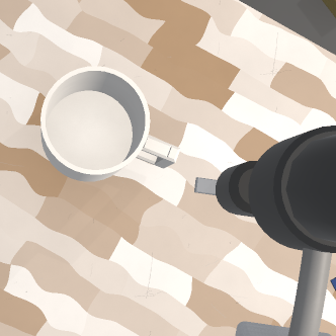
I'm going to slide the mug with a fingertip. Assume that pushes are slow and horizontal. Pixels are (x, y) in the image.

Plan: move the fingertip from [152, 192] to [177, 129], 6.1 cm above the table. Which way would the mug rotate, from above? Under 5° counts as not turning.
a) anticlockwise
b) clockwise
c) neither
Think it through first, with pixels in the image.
In the image, it goes mostly up.
The center of mass is at [98, 131].
The push's line passes right of the center of mass.
Pushing up, right of the center of mass, turns it counterclockwise.
Answer: a
